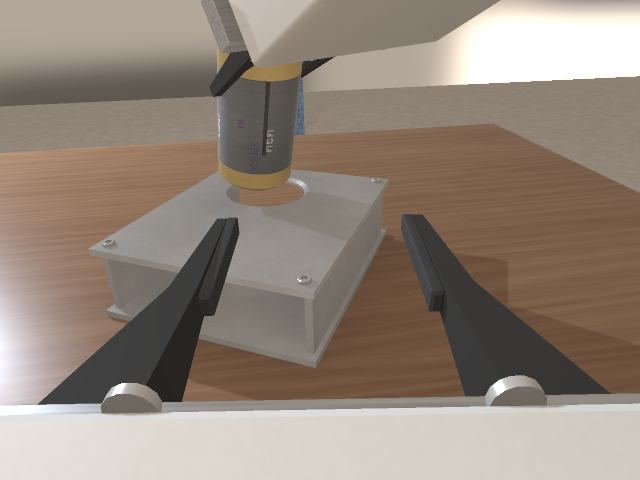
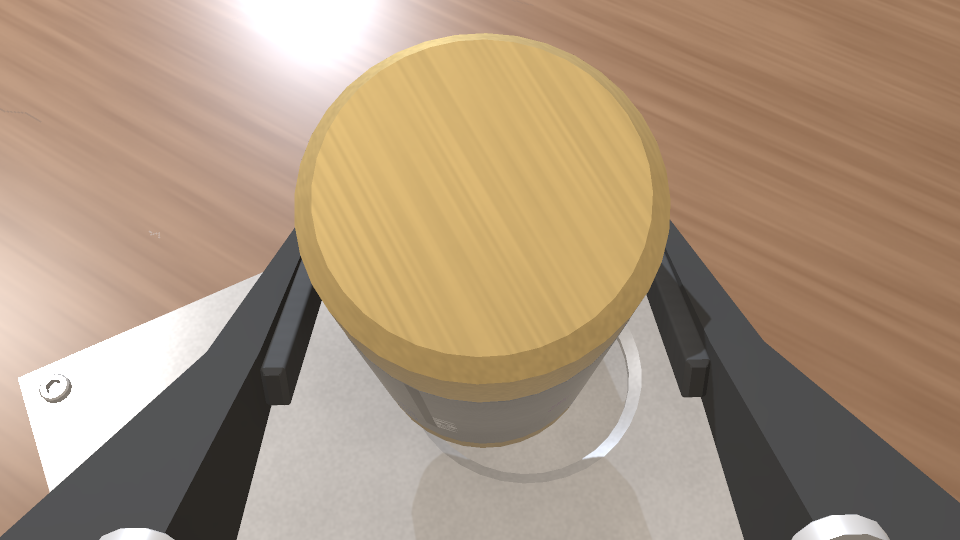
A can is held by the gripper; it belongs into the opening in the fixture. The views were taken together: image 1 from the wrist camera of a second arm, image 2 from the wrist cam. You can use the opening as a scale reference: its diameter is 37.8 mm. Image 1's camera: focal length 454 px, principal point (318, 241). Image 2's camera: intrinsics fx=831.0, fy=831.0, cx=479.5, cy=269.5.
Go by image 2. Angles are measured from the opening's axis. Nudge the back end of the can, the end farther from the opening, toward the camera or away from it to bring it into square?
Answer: Away from it

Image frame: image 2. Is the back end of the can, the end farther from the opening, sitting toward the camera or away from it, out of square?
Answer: Toward the camera

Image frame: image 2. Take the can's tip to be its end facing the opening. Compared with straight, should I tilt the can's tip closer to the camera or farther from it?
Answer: Closer to the camera.

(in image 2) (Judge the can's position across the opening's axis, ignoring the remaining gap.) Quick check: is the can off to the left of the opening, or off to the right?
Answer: It's off to the left.

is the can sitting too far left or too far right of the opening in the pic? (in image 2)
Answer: too far left

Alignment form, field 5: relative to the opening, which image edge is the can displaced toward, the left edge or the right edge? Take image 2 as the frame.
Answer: Left edge

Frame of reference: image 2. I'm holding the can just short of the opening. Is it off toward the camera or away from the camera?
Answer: It's off toward the camera.

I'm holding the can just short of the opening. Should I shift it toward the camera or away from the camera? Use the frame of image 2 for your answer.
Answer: I should shift it away from the camera.
